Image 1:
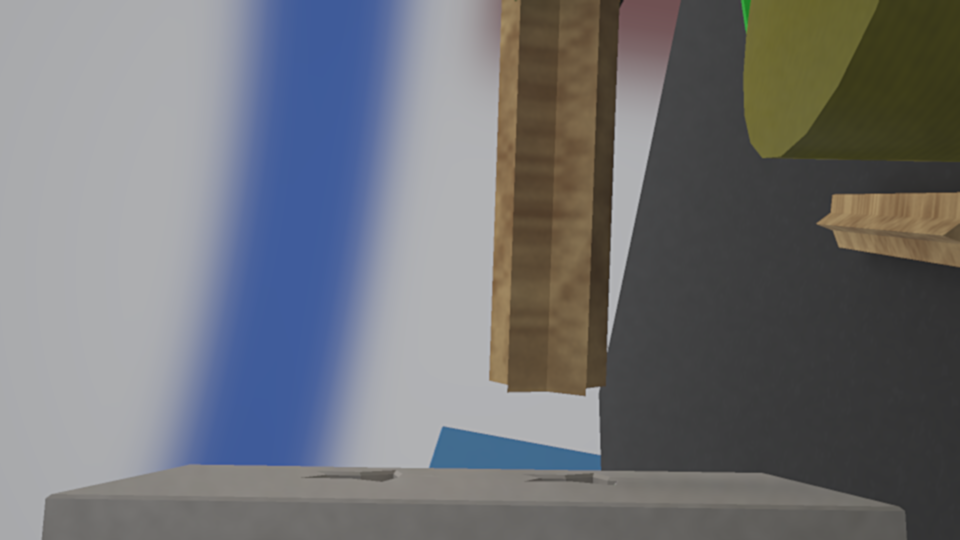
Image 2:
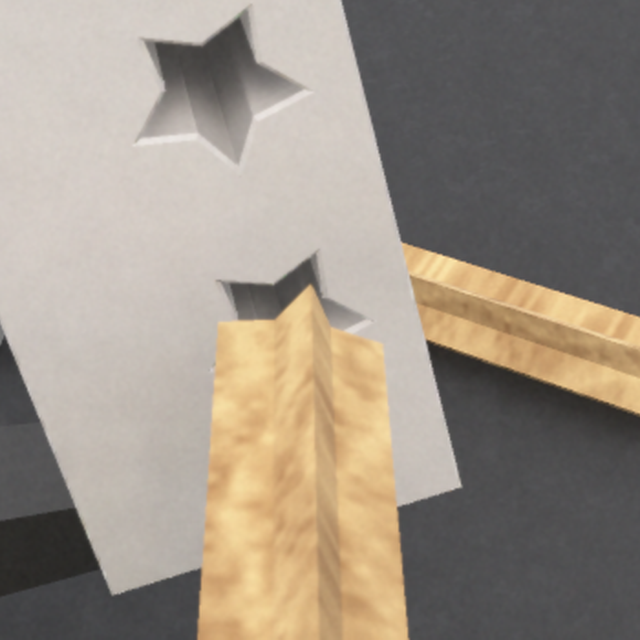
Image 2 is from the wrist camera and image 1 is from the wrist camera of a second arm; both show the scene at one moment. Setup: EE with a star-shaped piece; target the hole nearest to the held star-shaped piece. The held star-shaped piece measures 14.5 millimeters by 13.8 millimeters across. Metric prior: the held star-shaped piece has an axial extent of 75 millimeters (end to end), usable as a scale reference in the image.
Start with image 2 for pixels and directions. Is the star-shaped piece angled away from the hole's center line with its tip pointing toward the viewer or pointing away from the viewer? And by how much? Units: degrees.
toward, 1°
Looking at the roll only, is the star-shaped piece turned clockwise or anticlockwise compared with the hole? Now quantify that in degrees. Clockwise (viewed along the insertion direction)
anticlockwise, 13°
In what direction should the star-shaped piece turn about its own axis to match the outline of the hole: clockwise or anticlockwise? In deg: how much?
clockwise, 13°
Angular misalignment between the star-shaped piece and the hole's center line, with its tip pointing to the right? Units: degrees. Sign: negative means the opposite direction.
+10
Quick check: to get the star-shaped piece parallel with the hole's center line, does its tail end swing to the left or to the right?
right
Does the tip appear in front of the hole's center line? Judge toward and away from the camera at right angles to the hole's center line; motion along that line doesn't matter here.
yes
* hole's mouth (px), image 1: [580, 478]
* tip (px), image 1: [546, 386]
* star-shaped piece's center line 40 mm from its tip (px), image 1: [558, 56]
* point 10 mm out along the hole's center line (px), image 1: [580, 393]
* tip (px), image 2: [296, 354]
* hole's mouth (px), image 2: [285, 324]
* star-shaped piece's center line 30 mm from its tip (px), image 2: [298, 616]
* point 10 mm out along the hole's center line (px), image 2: [303, 385]
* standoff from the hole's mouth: 10.8 mm
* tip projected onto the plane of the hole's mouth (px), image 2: [276, 289]
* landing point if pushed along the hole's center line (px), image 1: [546, 477]
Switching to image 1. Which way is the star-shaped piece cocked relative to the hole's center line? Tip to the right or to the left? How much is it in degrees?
left, 2°
